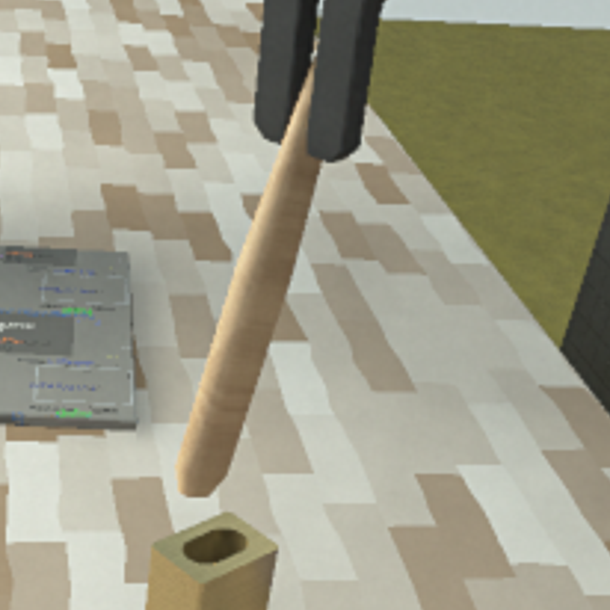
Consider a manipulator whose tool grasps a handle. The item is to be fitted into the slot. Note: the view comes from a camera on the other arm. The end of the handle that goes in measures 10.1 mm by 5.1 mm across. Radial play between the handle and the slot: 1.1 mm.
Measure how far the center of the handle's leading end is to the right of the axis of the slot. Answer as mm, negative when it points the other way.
-4.5
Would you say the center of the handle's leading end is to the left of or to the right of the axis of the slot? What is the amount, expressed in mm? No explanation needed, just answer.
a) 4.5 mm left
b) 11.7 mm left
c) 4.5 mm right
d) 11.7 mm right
a
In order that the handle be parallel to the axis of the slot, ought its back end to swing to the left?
Yes
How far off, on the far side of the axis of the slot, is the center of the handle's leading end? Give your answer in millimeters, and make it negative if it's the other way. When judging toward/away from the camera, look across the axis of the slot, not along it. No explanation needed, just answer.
-0.8
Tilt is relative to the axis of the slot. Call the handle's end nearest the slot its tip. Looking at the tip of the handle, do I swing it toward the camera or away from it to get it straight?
Away
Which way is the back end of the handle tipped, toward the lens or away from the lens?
Away from the lens
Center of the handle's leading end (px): (194, 493)
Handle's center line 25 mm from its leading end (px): (242, 340)
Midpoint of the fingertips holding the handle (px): (303, 149)
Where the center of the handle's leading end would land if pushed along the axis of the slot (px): (187, 545)
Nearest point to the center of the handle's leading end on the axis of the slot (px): (222, 494)
